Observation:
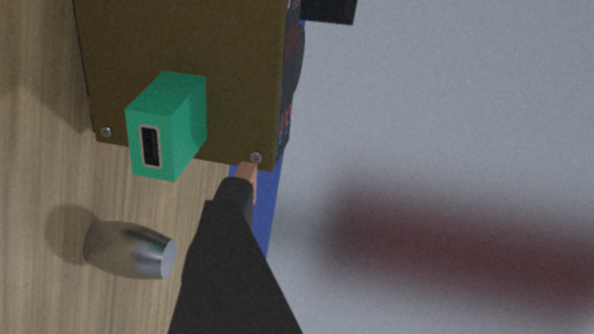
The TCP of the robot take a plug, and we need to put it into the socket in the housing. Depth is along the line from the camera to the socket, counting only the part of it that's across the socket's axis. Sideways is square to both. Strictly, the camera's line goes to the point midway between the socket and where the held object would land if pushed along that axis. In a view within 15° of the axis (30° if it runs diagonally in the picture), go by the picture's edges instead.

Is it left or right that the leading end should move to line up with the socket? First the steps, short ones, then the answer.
Leading end at (248, 181), socket at (150, 147)
Gap along the axis ≈ 10.0 mm
Pushed straight in, it lands at (258, 162)
Its miss has a component of 97.3 px right
Scale that way ≈ 3.53 px/mm
Offset = 97.3 / 3.53 = 27.6 mm
So: left
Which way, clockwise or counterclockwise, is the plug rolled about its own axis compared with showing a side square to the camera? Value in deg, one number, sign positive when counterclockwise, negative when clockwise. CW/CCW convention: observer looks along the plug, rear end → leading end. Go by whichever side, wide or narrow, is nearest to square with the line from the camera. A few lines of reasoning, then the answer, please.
Across its leading end, its midline runs from (240, 180) to (256, 182)
Square to the camera, that would run from (240, 177) to (256, 184)
So it's rolled about 18° counterclockwise
So: 18
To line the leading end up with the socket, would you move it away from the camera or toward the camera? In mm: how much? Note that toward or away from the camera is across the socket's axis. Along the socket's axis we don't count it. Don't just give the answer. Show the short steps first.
Leading end at (248, 181), socket at (150, 147)
Gap along the axis ≈ 10.0 mm
Pushed straight in, it lands at (258, 162)
Its miss has a component of 51.5 px toward the camera
Scale that way ≈ 2.85 px/mm
Offset = 51.5 / 2.85 = 18.1 mm
So: away, 18.1 mm
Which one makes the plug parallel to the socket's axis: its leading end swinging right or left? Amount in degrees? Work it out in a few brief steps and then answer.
Leading end at (248, 181)
10 mm back along its center line: (239, 202)
If it were straight, that would be at (236, 201)
The difference has a component of 2.3 px right
At about 3.92 px/mm, that's 2.3 / 3.92 = 0.6 mm
Its rear end leans asin(0.6 / 10) = 3° that way, so its leading end points left
So: right, 3°
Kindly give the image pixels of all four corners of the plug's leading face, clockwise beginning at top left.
(240, 160), (257, 163), (255, 200), (239, 198)
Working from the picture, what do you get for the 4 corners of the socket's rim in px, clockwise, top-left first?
(140, 126), (156, 129), (159, 166), (144, 164)
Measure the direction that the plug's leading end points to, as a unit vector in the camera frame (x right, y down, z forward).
[0.28, -0.65, 0.71]
